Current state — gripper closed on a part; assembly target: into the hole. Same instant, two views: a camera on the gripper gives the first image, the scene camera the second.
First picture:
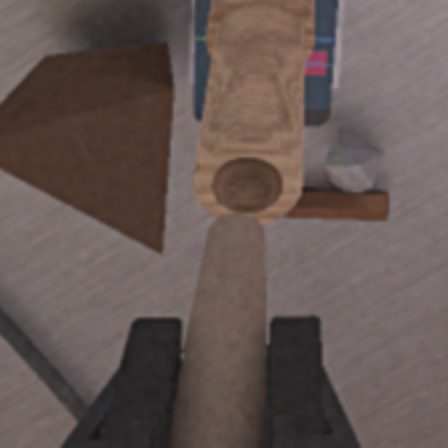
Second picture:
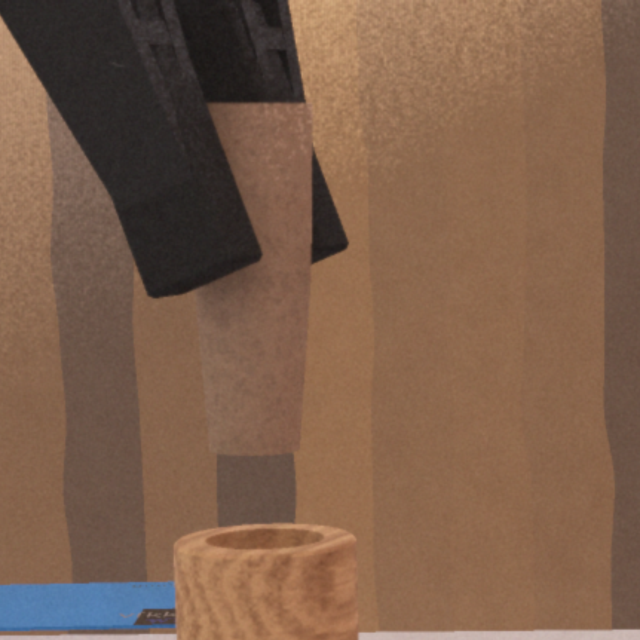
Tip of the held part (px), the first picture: [236, 234]
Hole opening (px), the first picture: [247, 185]
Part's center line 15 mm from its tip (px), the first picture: [227, 329]
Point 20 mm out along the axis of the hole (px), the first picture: [237, 298]
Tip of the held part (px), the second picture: [254, 449]
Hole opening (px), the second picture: [265, 538]
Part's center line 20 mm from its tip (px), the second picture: [252, 256]
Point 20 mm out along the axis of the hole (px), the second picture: [259, 348]
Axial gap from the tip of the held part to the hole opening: 9.6 mm
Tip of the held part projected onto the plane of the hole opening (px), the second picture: [257, 540]
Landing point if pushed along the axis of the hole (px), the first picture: [241, 184]
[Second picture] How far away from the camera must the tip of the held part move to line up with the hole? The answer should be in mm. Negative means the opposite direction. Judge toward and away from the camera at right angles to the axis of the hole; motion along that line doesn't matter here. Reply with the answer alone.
0.8
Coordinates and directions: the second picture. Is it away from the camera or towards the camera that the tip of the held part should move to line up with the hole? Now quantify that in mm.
0.8 mm away
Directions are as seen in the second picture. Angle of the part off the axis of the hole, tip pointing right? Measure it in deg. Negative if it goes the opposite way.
-1
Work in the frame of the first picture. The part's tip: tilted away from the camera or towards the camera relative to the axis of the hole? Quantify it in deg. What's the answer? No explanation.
1 deg towards
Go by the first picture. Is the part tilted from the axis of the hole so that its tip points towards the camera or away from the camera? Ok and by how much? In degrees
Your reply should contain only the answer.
1 deg towards
